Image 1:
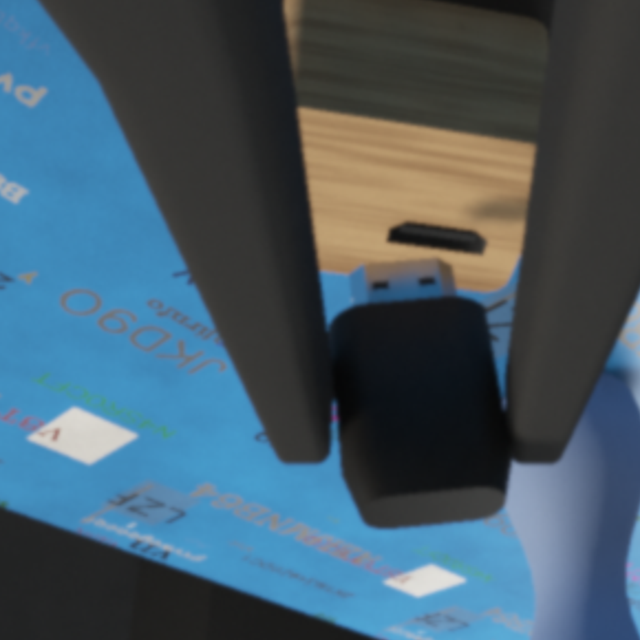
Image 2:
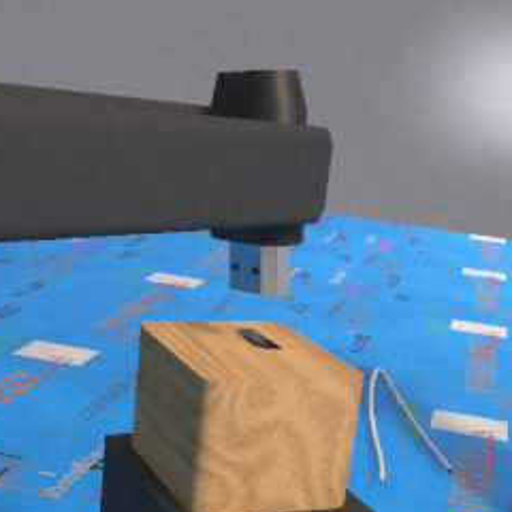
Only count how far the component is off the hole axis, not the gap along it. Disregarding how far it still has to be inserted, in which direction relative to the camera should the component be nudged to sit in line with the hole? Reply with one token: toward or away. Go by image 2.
away

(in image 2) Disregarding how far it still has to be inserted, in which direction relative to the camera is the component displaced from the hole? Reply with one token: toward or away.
toward

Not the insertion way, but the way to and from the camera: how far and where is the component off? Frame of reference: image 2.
7 mm too close to the camera

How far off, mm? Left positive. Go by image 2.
1 mm

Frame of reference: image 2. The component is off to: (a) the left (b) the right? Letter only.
a

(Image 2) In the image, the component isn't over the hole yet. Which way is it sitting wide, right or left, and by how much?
Left, 1 mm

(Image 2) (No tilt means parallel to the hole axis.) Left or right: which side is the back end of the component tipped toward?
Left

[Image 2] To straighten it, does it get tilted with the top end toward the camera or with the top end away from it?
Top toward

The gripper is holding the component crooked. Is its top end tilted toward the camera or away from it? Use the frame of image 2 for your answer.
away
